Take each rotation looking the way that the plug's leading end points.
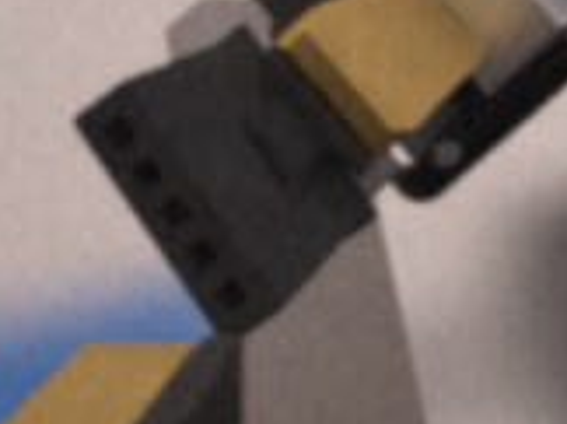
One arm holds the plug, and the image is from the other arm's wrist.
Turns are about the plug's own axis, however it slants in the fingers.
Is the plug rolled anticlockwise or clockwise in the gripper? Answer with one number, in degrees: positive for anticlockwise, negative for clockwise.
5.8
